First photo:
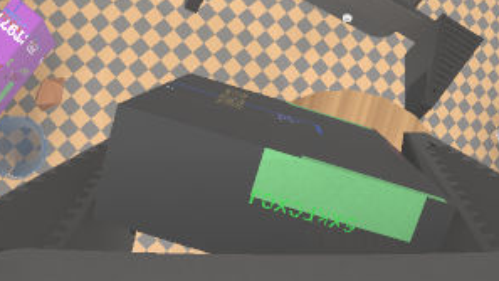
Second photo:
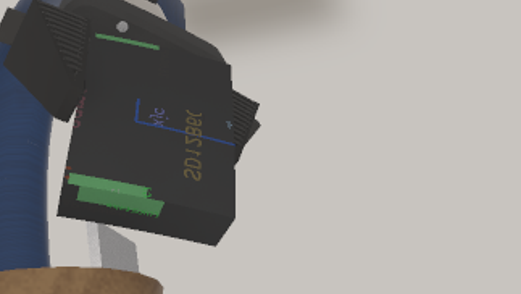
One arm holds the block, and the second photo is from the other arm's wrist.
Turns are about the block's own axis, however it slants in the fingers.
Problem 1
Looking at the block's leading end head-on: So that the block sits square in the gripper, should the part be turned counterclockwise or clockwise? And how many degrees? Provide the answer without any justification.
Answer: 17° clockwise
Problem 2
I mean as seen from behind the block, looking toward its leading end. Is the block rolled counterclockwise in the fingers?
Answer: no
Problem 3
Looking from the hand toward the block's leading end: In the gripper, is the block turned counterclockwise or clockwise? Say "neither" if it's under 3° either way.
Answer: clockwise
